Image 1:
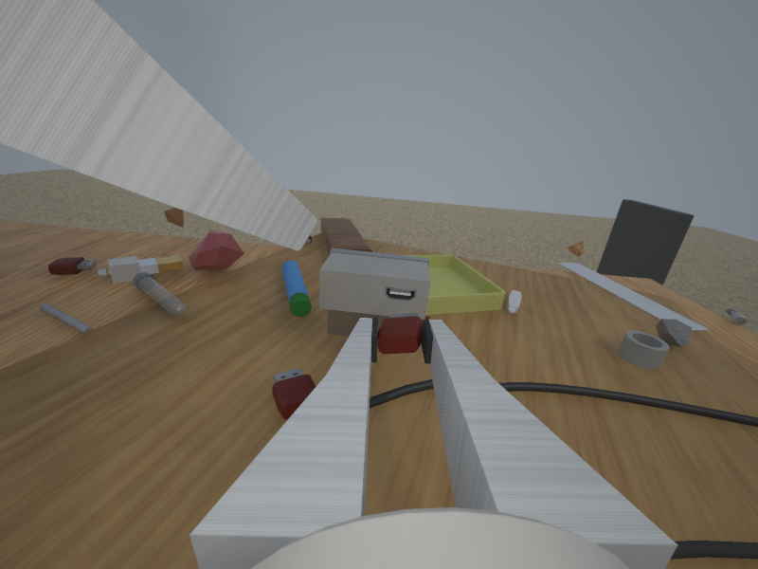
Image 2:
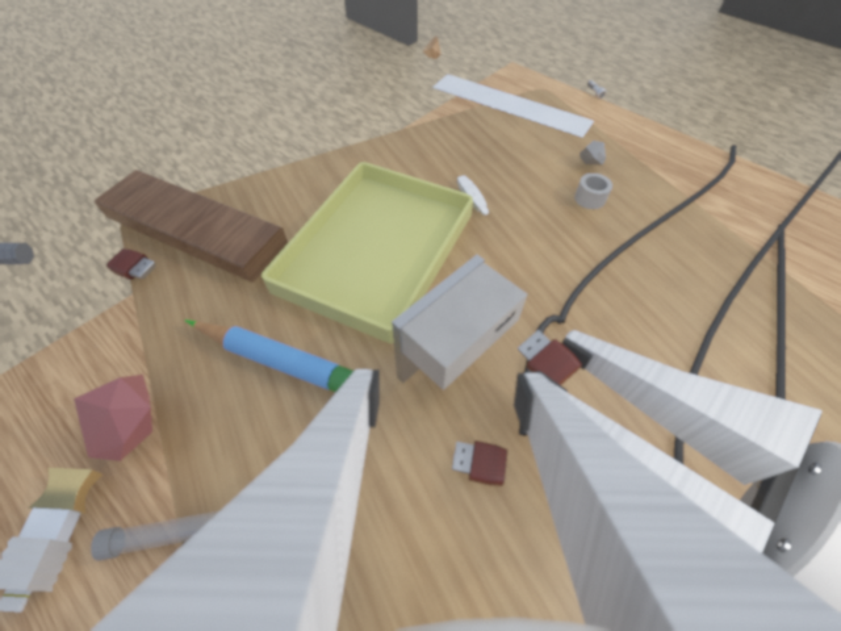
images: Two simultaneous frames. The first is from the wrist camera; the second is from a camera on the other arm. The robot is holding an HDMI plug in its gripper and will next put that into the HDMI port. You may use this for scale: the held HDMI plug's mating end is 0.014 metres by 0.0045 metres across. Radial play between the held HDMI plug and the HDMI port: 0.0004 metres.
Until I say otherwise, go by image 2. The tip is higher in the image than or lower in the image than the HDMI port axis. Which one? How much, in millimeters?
0.5 mm lower

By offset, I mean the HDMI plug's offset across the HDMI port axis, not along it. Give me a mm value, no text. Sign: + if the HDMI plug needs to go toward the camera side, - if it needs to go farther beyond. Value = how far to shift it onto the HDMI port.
7.2

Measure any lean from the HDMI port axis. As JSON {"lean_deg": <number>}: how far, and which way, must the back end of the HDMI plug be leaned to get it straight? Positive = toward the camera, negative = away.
{"lean_deg": -6}

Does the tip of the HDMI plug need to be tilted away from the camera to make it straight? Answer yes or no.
no

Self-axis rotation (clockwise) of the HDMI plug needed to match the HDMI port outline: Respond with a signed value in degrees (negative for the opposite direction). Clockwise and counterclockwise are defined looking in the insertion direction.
16

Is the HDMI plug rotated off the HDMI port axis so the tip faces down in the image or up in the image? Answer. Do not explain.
Up

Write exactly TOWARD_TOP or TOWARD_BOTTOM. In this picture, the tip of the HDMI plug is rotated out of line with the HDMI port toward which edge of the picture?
TOWARD_TOP
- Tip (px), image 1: (405, 317)
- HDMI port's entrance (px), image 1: (400, 294)
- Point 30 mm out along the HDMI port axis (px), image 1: (399, 322)
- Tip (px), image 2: (527, 340)
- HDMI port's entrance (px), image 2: (505, 321)
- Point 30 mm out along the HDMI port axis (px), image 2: (554, 360)
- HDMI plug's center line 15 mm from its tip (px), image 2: (549, 361)
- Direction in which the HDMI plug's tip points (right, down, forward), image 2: [-0.60, -0.65, 0.47]
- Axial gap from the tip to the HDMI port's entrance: 13.1 mm
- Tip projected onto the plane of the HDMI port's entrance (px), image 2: (507, 324)
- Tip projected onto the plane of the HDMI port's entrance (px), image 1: (405, 305)
